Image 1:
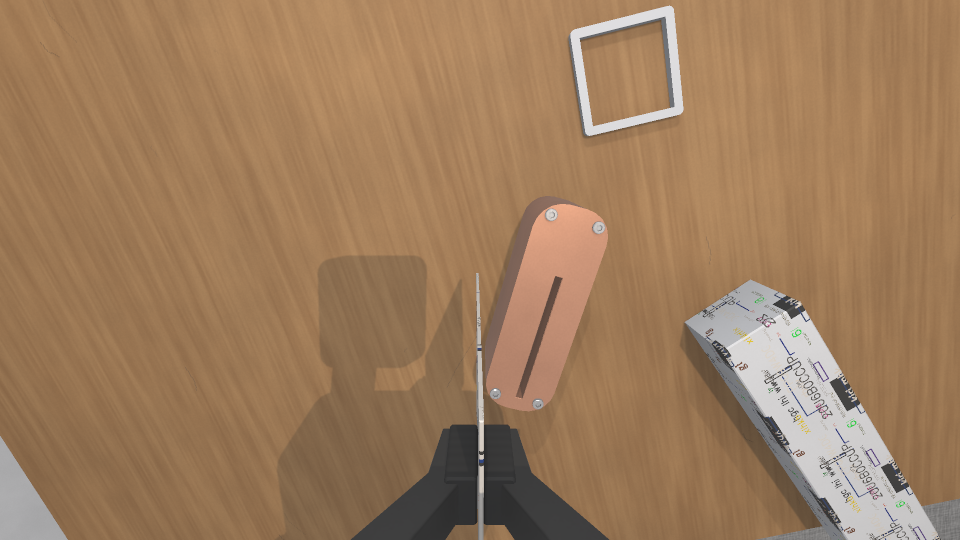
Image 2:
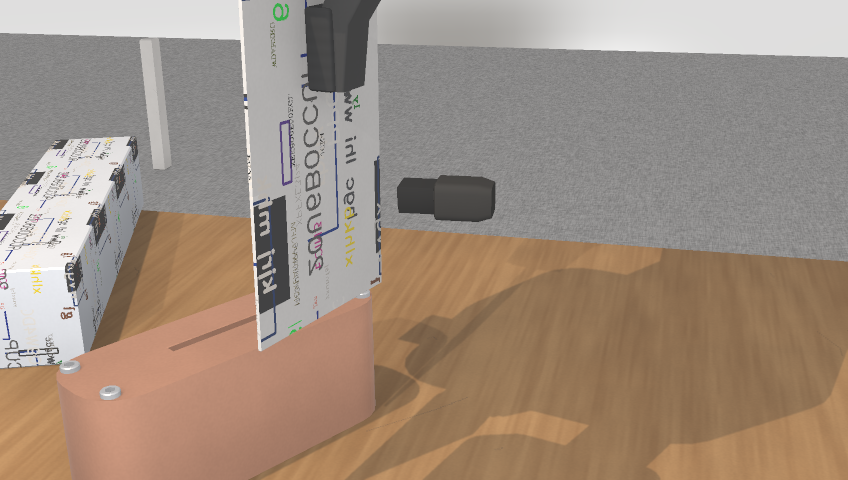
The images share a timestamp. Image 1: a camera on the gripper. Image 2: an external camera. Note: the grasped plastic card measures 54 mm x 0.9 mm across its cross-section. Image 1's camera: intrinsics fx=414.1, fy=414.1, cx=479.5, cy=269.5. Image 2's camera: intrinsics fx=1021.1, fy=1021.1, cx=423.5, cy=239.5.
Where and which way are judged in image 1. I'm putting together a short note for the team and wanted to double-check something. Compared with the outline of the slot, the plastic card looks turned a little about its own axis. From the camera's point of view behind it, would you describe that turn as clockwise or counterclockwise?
Counterclockwise
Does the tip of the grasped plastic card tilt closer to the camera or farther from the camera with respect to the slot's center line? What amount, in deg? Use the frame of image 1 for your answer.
closer, 3°
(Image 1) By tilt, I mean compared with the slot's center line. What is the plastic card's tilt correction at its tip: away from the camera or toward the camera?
The tip needs 3° away from the camera.
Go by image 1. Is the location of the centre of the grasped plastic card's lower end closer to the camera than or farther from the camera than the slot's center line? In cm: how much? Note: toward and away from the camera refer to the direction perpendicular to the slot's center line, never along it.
closer, 0.84 cm
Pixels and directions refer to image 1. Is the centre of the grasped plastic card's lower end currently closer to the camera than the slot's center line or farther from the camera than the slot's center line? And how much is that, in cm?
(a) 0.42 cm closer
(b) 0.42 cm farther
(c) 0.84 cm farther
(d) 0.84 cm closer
d
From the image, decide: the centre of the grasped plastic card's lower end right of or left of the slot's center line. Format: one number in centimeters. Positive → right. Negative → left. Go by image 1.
-2.41
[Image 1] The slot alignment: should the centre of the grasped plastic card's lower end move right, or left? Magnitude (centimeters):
right, 2.41 cm
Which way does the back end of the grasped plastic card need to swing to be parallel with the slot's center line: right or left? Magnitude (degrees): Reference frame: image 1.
0°
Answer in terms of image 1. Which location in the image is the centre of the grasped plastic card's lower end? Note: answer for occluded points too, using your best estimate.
[477, 337]
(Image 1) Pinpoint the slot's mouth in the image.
[538, 340]
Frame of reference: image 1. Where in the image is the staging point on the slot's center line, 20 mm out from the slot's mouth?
[545, 363]
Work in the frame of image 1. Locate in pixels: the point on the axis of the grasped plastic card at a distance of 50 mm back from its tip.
[479, 419]
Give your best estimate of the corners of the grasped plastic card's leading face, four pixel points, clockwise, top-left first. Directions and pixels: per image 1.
[476, 276], [478, 276], [478, 393], [476, 393]
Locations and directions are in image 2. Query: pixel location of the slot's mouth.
[259, 315]
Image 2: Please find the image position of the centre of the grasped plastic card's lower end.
[325, 314]
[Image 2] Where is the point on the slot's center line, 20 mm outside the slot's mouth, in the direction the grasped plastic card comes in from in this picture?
[254, 246]
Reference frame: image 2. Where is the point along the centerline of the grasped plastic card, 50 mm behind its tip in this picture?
[318, 120]
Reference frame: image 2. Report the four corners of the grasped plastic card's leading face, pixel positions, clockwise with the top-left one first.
[262, 349], [376, 283], [379, 284], [265, 349]
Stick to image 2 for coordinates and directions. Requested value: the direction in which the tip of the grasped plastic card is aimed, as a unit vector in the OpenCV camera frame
[0.00, 0.95, 0.30]
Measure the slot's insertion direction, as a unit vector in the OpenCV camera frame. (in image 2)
[0.01, 0.94, 0.34]
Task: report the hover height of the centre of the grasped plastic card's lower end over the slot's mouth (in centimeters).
0.74 cm
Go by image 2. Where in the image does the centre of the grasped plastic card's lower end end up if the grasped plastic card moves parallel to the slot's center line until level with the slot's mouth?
[326, 340]
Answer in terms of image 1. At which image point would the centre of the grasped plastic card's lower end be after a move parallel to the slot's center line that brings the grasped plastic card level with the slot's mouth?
[477, 330]
